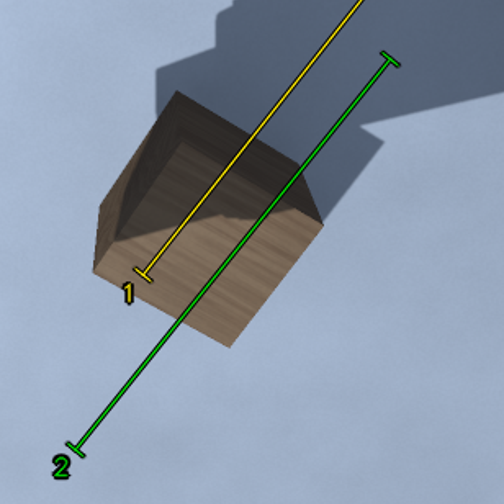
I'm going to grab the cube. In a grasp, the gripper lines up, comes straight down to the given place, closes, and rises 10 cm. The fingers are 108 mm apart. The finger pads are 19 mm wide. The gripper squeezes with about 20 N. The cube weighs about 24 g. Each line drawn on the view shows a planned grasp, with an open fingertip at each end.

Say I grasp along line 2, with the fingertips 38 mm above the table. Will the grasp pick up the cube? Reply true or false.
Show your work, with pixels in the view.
Open fingertips: [75, 449] and [390, 59]
Way in: clear.
Between the pads: nothing. They close 3 mm short of it.
Answer: false
